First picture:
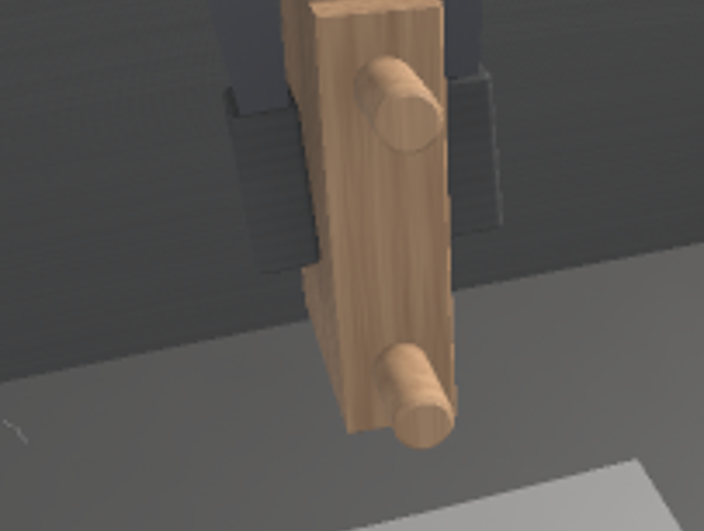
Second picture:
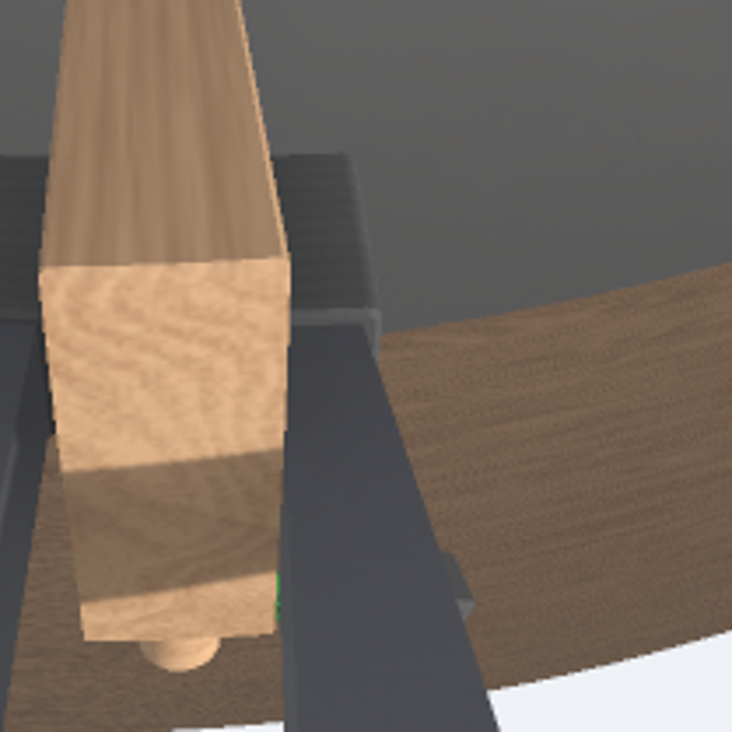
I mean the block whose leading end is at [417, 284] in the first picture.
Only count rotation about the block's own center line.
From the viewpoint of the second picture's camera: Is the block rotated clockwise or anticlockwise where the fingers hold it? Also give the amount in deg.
4° anticlockwise
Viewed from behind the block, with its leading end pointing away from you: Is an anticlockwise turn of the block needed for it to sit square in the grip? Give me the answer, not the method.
no
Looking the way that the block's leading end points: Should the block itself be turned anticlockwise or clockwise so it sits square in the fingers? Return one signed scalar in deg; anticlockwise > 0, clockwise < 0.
-4
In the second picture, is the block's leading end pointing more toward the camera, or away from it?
away
